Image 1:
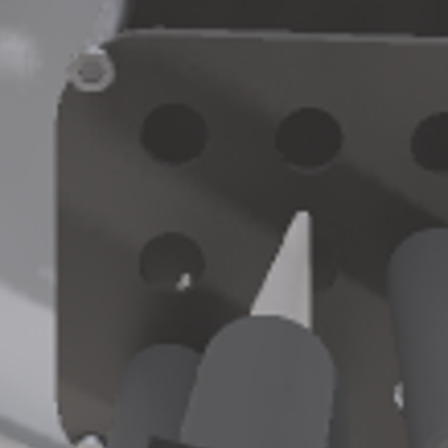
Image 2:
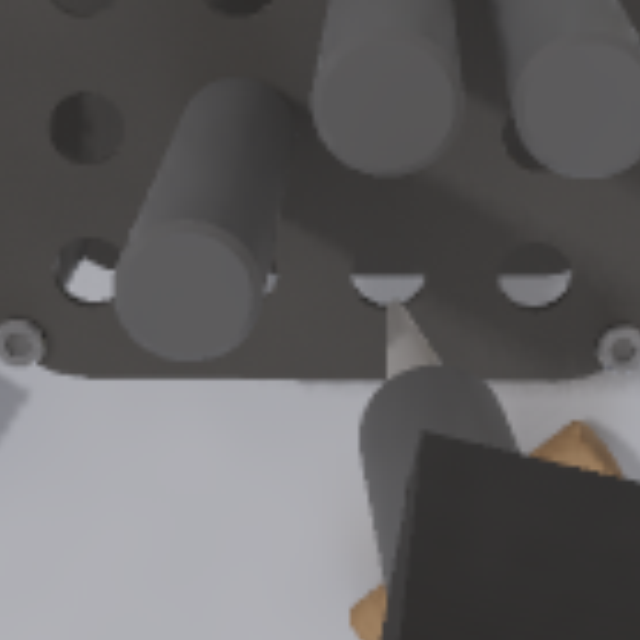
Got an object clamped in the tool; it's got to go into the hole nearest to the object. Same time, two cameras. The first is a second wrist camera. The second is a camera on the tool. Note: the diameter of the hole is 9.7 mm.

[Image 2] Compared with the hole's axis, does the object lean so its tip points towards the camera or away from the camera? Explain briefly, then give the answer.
Tip at (394, 306)
30 mm back along its center line: (416, 380)
If it were straight, that would be at (393, 394)
The difference has a component of 14.1 px towards the camera
At about 8.81 px/mm, that's 14.1 / 8.81 = 1.6 mm
Its rear end leans asin(1.6 / 30) = 3° that way, so its tip points away from the camera
So: Away
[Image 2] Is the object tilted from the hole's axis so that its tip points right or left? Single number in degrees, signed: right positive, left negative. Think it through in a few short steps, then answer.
Tip at (394, 306)
30 mm back along its center line: (416, 380)
If it were straight, that would be at (393, 394)
The difference has a component of 22.7 px right
At about 9.46 px/mm, that's 22.7 / 9.46 = 2.4 mm
Its rear end leans asin(2.4 / 30) = 5° that way, so its tip points left
So: -5
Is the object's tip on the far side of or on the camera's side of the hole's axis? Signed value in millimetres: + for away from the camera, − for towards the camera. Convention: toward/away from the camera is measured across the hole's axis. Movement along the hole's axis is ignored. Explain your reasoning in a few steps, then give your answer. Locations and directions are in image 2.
Image 2: tip at (394, 306), hole at (388, 275)
Image 1: tip at (302, 216), hole at (309, 140)
Let g be the gap along the axis, d the offset away from image 2's camera, and s the offset to the right in image 2
s ≈ 0.9 mm
In image 2 it looks 3.7 mm out along the axis: 0.3 g + 0.95 d - 0.01 s = 3.7
In image 1 it looks 9.9 mm out along the axis: 0.27 g - 0.96 d - 0.07 s = 9.9
Solving: g = 23.9 mm, d = -3.7 mm
So: -3.7
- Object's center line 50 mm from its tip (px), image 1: (265, 384)
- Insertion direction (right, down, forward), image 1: [0.04, -0.33, 0.94]
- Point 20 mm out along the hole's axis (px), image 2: (387, 324)
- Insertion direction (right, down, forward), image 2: [-0.04, -0.28, 0.96]
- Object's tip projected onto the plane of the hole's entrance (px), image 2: (395, 249)
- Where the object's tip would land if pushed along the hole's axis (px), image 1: (301, 165)
